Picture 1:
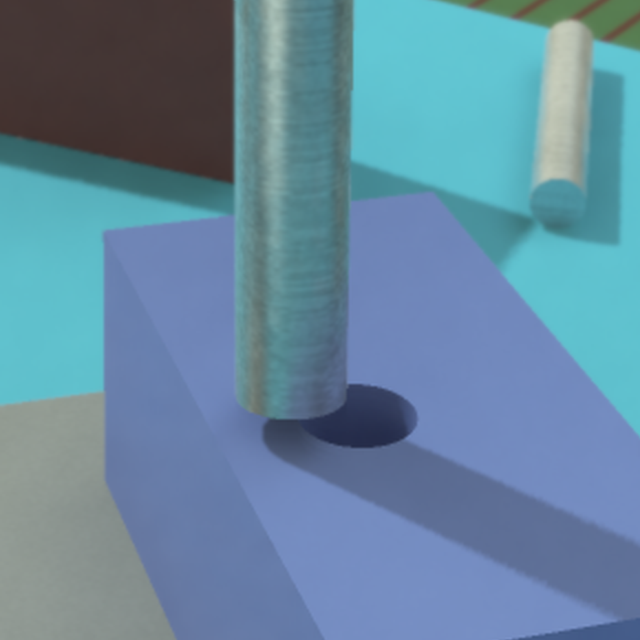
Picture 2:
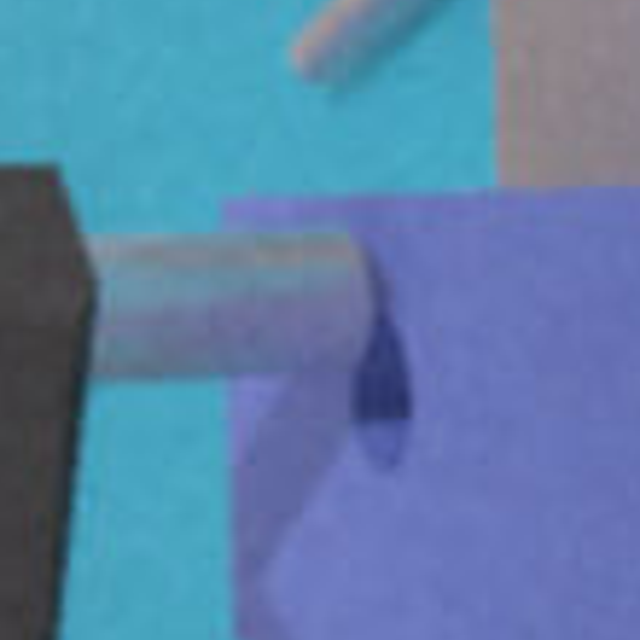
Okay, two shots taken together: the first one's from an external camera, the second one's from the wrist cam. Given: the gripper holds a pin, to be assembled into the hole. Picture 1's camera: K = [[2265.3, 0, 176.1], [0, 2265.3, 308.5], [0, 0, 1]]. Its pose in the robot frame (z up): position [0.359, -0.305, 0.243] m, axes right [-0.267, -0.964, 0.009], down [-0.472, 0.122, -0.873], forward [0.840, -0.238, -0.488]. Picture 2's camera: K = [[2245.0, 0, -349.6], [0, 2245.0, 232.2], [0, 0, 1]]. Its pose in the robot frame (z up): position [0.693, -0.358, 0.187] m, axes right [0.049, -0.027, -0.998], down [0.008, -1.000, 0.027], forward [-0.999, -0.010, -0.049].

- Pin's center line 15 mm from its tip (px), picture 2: x=137, y=309
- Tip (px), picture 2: x=336, y=300
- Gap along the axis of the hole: 3.2 mm
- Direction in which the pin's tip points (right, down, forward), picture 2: [0.99, -0.04, 0.16]
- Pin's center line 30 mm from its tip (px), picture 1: x=293, y=94
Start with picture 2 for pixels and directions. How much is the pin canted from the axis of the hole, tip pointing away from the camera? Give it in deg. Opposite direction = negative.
6
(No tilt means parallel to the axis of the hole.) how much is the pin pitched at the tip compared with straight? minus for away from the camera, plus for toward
-6°
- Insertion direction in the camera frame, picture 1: [-0.01, 0.87, 0.49]
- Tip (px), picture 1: x=291, y=395
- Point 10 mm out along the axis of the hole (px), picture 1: x=362, y=325
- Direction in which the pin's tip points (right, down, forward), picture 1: [0.01, 0.92, 0.39]
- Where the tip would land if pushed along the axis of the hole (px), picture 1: x=289, y=423
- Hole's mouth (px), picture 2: x=380, y=393
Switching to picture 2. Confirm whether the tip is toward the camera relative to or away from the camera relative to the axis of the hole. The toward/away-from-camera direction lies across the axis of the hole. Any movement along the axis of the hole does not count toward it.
Toward
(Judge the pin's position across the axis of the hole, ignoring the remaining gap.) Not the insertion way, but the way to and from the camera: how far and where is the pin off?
0.7 mm too close to the camera
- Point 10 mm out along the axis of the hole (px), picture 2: x=244, y=397
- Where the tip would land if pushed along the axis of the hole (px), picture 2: x=379, y=299
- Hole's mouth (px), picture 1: x=357, y=415
